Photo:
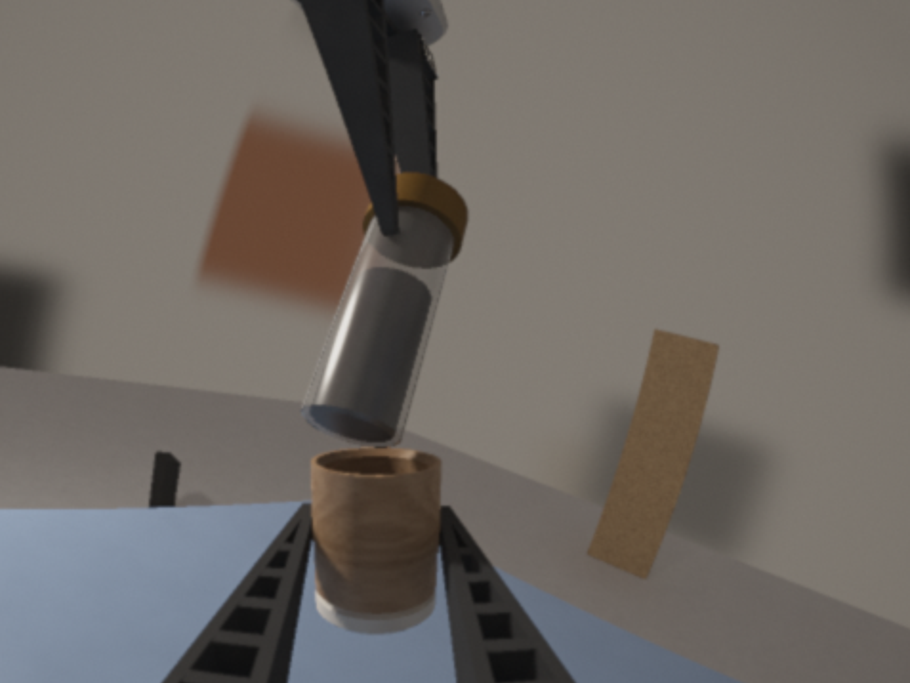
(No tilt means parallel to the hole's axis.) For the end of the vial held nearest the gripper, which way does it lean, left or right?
right
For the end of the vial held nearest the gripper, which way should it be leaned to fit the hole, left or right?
left
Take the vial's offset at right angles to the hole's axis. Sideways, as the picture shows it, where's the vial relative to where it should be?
Too far left
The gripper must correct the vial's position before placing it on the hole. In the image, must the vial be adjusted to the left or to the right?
To the right
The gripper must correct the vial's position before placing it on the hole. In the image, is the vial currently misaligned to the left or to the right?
To the left
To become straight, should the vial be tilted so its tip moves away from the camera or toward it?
It should be tilted so its tip moves away from the camera.
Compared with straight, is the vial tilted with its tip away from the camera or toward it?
It's tilted with its tip toward the camera.
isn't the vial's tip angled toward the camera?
yes
